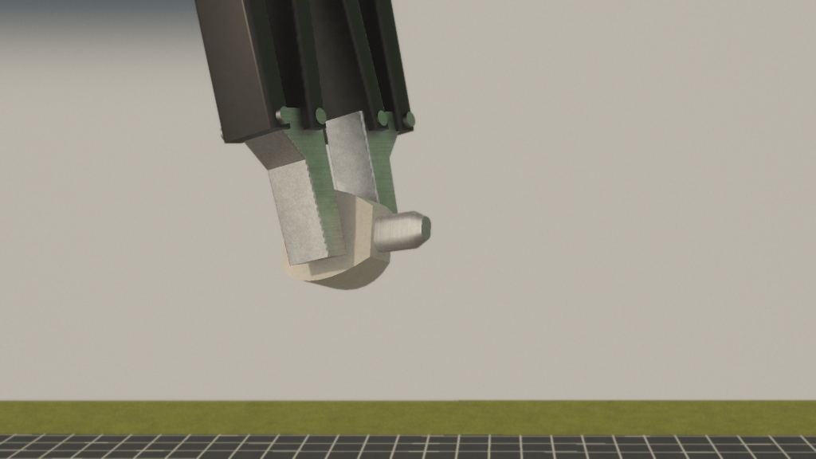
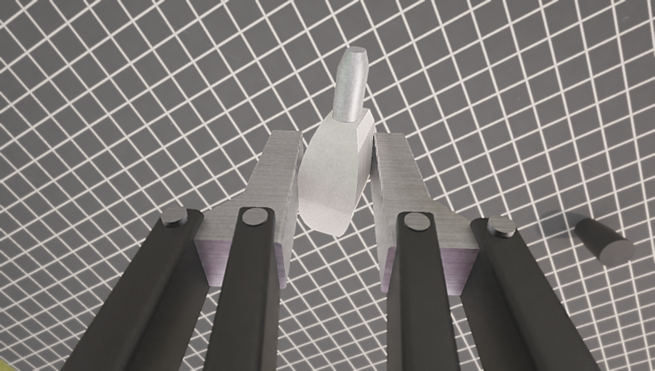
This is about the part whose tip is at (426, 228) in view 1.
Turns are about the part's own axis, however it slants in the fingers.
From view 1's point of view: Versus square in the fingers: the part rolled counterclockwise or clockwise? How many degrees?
clockwise, 16 degrees
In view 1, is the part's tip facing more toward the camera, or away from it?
toward
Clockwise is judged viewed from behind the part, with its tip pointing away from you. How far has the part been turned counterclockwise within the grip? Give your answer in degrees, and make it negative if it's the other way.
16
